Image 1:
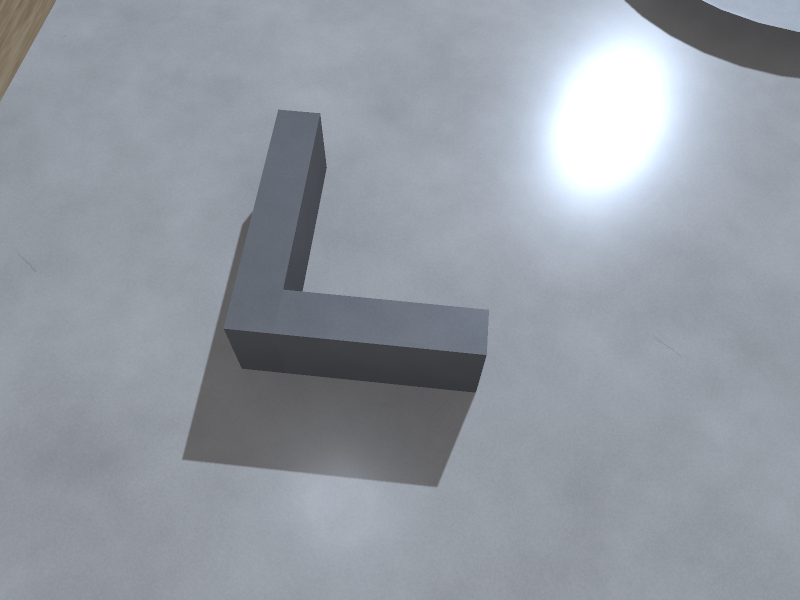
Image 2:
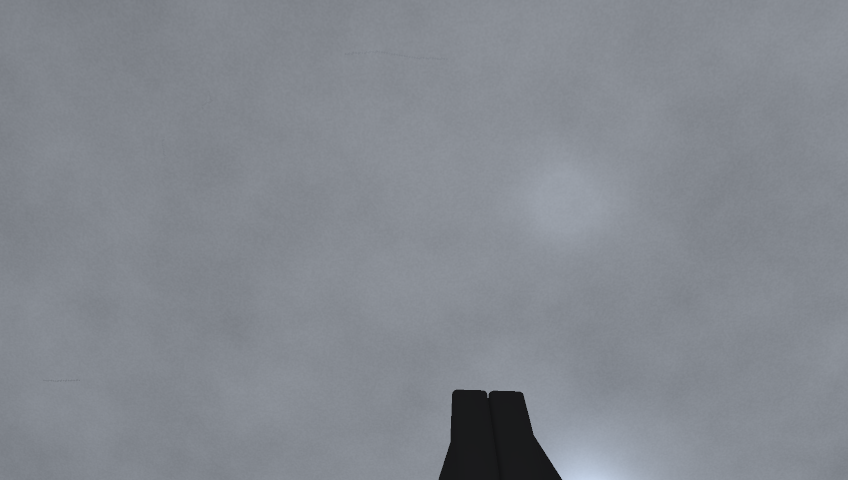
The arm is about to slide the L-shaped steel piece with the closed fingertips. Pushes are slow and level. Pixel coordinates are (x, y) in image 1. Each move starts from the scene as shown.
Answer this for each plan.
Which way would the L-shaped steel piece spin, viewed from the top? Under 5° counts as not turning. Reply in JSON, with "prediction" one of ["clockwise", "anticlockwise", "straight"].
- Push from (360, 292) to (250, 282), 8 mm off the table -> {"prediction": "straight"}
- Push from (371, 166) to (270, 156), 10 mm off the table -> {"prediction": "anticlockwise"}
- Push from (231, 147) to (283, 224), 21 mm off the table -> {"prediction": "clockwise"}
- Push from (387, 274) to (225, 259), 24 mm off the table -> {"prediction": "straight"}
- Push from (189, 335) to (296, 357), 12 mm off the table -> {"prediction": "anticlockwise"}
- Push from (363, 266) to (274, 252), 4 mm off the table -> {"prediction": "anticlockwise"}
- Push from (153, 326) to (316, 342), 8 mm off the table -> {"prediction": "anticlockwise"}
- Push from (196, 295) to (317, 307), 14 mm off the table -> {"prediction": "anticlockwise"}
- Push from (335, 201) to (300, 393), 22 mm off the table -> {"prediction": "straight"}
